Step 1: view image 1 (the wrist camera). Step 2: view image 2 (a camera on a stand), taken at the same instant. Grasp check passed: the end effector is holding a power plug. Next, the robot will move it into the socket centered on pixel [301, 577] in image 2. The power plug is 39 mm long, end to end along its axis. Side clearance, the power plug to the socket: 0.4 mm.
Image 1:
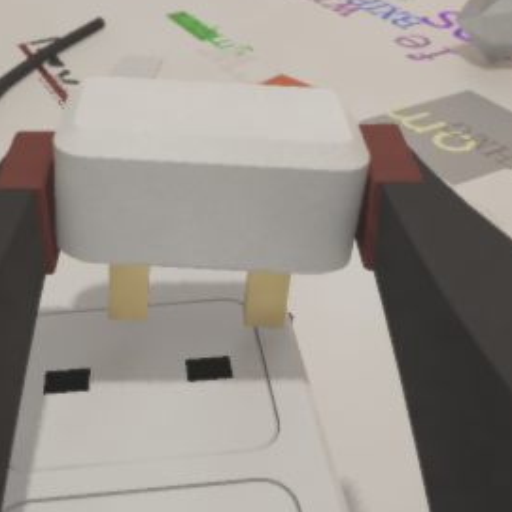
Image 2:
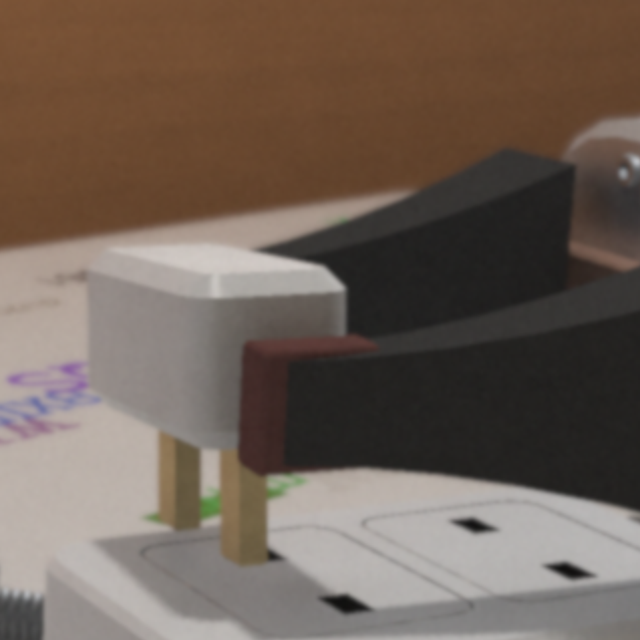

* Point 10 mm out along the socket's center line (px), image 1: (134, 326)
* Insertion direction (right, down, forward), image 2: [-0.03, 0.97, 0.23]
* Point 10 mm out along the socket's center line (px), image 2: (305, 506)
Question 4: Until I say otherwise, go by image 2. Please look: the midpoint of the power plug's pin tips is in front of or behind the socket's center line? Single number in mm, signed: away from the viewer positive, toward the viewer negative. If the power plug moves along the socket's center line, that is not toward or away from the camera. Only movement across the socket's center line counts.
4.0
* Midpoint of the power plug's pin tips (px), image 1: (195, 317)
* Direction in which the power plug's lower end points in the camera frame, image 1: [-0.05, 0.89, 0.46]
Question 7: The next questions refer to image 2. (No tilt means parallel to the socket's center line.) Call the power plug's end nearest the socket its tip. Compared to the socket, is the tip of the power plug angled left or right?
Right.
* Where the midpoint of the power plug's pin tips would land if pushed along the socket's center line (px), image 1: (195, 330)
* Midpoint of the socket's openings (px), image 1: (138, 374)
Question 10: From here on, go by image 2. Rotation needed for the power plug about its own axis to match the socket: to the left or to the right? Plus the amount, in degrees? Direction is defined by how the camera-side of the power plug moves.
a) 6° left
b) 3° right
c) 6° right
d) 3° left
c
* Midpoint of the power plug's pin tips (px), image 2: (210, 543)
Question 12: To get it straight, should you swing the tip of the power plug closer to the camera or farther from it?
farther
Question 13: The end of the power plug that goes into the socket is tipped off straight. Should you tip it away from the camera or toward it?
away
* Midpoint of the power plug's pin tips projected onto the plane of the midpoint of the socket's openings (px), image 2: (209, 563)
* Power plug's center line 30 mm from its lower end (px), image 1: (208, 160)
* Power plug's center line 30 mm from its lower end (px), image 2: (210, 323)
